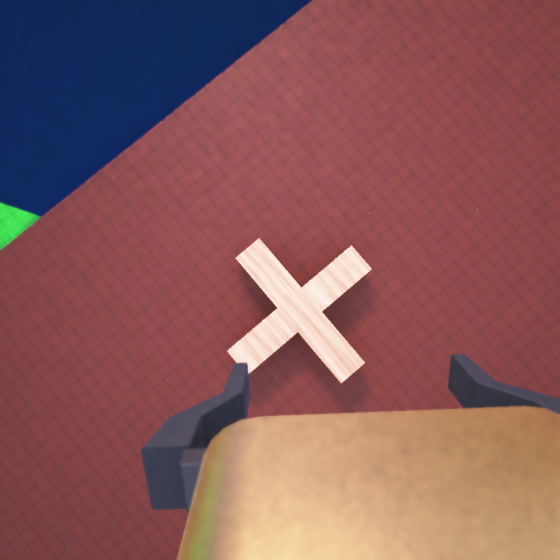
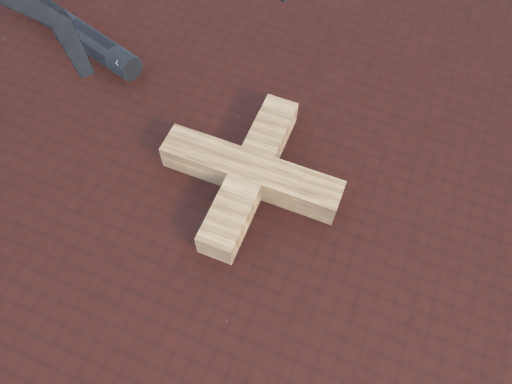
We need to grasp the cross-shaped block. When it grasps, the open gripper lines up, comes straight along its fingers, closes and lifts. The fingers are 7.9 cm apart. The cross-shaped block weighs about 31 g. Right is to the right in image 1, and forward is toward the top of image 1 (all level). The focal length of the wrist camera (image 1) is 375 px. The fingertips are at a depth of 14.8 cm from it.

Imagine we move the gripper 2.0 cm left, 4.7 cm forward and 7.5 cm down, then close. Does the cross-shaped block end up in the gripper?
No.

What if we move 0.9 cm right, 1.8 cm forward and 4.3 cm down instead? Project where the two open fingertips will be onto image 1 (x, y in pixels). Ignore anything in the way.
(274, 325) and (429, 319)

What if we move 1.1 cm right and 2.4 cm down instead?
(276, 368) and (449, 361)

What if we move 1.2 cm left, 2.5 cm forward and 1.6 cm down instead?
(225, 313) and (405, 306)

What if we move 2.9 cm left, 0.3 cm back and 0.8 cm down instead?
(181, 383) and (372, 376)
